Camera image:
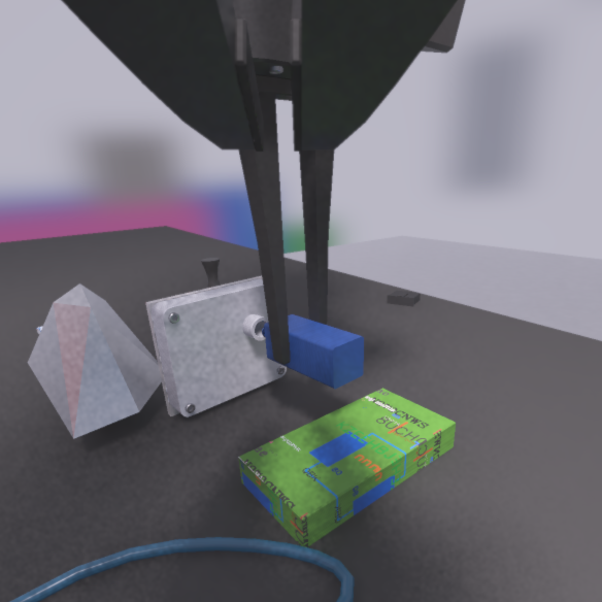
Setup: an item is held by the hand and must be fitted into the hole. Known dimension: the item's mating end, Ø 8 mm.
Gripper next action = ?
It's lined up and straight, so push it straight in.

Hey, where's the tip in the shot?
(266, 331)

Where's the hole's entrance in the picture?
(261, 329)

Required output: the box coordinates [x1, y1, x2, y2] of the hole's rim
[255, 321, 268, 337]

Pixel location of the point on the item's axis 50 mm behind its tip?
(328, 354)

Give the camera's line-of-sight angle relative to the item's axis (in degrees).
40°

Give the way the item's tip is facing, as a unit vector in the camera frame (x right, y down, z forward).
[-0.66, -0.25, 0.71]

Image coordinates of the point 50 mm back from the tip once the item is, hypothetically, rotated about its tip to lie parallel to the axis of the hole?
(328, 354)

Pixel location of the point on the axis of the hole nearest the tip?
(267, 331)

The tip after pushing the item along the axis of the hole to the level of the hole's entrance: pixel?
(261, 328)
